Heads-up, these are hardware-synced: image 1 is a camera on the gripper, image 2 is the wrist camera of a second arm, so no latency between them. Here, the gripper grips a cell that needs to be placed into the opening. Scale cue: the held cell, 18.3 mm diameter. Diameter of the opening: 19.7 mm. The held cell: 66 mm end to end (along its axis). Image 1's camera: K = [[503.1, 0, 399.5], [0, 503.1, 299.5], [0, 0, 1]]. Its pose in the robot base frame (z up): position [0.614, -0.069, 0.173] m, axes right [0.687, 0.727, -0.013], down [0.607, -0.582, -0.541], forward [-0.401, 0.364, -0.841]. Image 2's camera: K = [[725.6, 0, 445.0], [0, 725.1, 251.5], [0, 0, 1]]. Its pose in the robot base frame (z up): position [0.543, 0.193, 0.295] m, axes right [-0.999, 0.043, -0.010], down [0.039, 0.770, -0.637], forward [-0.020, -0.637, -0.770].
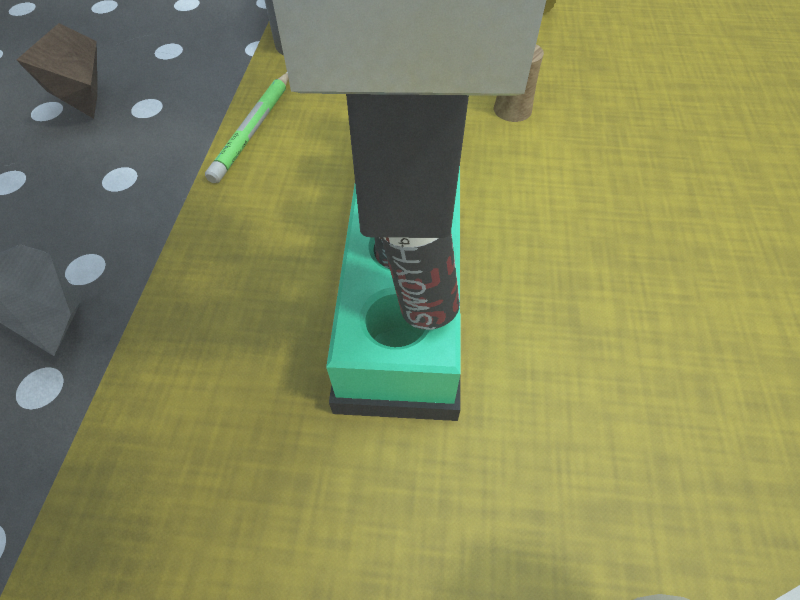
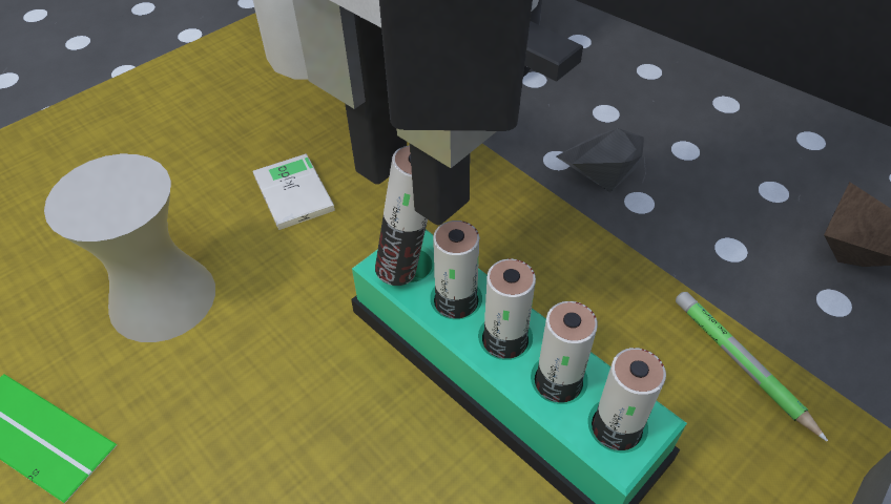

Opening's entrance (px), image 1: (396, 317)
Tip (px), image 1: (430, 306)
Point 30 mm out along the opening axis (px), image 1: (393, 259)
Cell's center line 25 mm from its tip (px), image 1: (419, 249)
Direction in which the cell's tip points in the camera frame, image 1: [0.16, 0.62, 0.76]
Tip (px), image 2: (395, 270)
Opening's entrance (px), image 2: (410, 262)
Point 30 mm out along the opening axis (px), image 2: (407, 218)
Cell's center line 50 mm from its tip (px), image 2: (410, 189)
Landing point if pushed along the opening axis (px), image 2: (396, 277)
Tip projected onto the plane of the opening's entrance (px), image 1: (429, 314)
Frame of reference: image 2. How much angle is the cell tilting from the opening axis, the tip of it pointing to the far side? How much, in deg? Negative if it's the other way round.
-1
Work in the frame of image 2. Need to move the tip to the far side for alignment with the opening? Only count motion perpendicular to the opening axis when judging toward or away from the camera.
Yes
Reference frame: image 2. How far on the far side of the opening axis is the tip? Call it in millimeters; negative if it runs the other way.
-7.8
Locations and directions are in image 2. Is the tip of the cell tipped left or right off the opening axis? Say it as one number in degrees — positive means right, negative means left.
-11
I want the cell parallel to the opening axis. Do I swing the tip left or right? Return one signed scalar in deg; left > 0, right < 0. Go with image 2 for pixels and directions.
-11
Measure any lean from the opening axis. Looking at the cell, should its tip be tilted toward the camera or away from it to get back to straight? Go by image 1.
away
